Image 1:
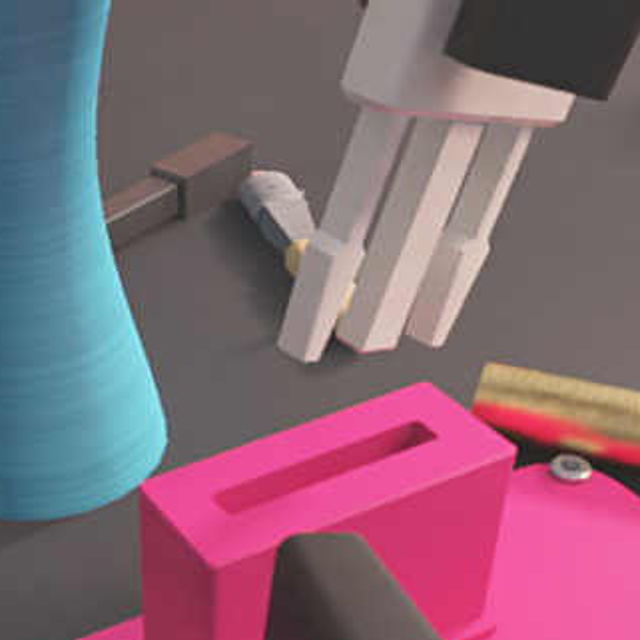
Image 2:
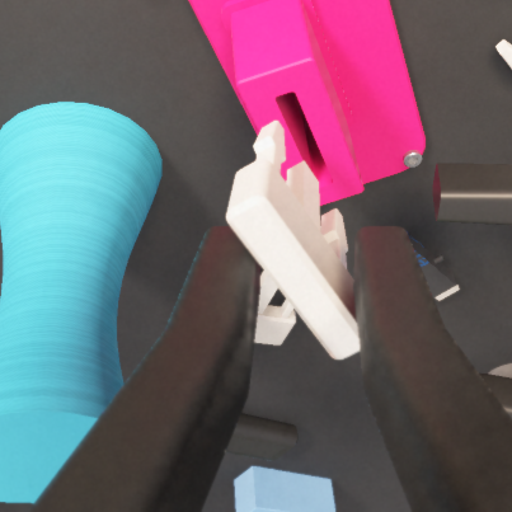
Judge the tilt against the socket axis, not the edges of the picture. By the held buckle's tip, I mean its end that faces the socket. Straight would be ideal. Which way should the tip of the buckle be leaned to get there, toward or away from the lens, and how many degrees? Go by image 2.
Toward the lens, 20°
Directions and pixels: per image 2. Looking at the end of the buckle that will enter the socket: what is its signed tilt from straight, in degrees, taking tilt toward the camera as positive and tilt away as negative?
-20°
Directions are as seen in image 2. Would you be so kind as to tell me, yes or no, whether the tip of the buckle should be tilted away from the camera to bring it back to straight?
No
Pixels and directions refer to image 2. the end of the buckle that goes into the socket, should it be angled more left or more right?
left
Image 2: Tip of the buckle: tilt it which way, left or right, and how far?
4° to the left
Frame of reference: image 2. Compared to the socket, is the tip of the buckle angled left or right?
Right.
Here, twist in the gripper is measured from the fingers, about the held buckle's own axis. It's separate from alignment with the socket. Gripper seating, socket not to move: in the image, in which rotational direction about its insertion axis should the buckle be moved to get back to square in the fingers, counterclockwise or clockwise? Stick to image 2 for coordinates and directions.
Clockwise
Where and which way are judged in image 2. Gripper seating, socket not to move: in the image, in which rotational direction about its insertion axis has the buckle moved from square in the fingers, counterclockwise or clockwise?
Counterclockwise
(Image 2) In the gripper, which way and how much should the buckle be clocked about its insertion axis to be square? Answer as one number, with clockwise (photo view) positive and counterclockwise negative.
32°
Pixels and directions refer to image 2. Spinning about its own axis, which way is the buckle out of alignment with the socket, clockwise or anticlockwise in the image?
It's out anticlockwise.
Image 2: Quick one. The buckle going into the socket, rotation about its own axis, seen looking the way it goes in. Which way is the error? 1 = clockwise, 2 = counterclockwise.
2
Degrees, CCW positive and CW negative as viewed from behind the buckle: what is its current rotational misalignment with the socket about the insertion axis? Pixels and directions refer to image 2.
12°
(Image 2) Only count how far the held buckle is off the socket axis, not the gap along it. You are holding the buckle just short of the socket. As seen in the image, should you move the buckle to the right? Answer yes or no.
Yes
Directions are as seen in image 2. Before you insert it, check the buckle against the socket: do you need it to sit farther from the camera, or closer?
Farther
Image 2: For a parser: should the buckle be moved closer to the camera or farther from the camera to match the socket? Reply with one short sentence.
It should be moved farther from the camera.
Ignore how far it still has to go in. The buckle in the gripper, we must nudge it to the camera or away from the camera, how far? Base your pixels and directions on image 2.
Away from the camera, 4.3 mm.
